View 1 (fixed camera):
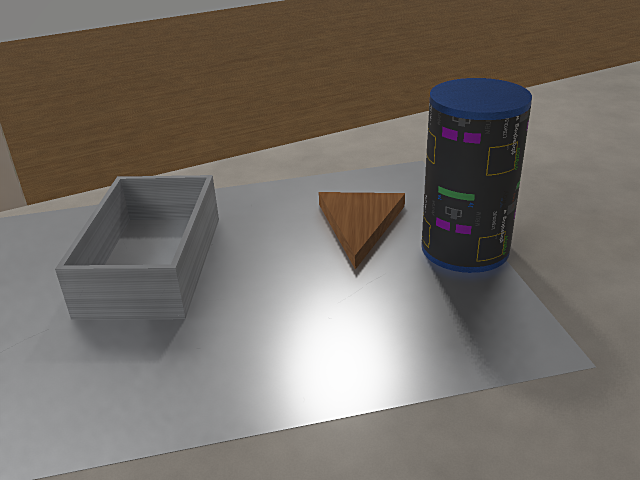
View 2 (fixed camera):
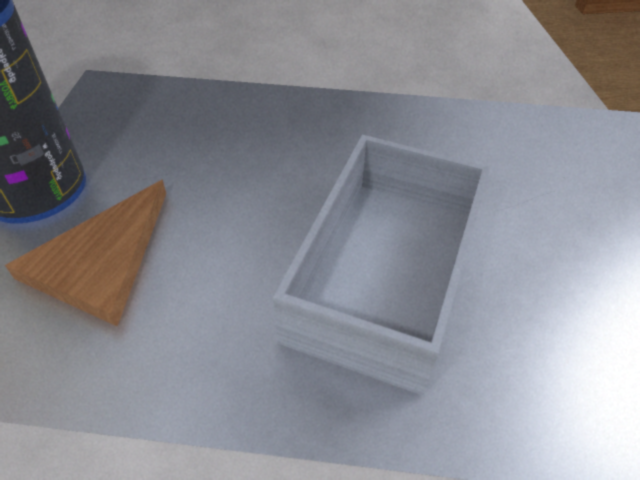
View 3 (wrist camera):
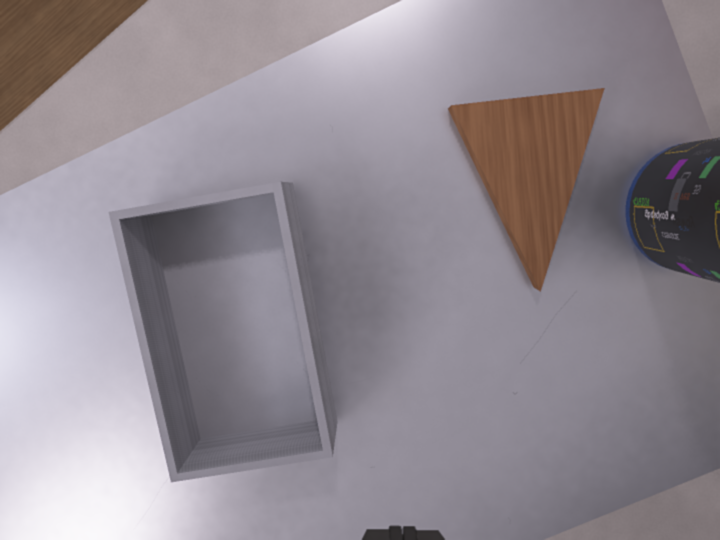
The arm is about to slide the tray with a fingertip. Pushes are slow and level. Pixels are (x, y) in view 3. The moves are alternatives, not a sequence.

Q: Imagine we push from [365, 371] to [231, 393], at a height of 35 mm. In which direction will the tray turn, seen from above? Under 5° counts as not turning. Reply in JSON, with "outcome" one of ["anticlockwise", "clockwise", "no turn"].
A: {"outcome": "clockwise"}

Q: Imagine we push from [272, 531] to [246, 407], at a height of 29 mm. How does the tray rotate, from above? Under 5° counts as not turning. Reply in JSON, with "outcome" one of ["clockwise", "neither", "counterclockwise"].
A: {"outcome": "neither"}

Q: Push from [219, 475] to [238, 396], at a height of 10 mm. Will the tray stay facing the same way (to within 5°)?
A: Yes.
